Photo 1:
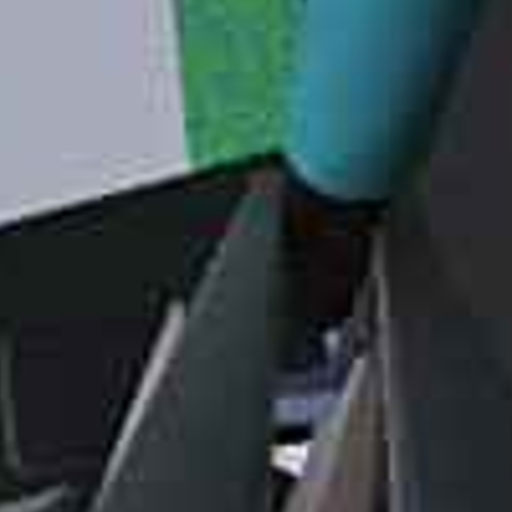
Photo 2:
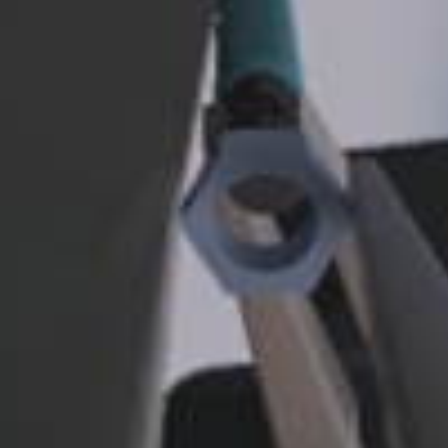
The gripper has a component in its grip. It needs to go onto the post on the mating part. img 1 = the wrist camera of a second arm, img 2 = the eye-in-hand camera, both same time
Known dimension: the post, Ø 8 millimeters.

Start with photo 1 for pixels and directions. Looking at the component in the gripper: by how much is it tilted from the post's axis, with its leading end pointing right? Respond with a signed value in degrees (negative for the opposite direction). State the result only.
0
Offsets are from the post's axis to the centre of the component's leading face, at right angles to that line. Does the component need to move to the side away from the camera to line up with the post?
No
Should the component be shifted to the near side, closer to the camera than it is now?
Yes
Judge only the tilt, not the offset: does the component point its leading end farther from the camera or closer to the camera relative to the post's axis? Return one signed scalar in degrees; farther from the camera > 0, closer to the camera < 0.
0
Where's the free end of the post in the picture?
x=309, y=293
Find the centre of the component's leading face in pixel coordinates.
x=288, y=327
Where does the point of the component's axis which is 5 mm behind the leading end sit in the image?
x=283, y=348
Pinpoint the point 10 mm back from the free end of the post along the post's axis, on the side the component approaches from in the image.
x=296, y=340
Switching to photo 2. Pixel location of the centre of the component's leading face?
x=265, y=198
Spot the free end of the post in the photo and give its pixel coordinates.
x=264, y=178
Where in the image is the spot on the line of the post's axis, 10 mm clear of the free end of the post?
x=265, y=213
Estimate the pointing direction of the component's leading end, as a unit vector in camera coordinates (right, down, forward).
[-0.02, -0.33, 0.95]
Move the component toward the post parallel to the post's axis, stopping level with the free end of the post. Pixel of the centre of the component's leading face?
x=262, y=153
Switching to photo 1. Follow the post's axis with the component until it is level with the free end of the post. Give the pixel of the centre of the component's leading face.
x=306, y=263
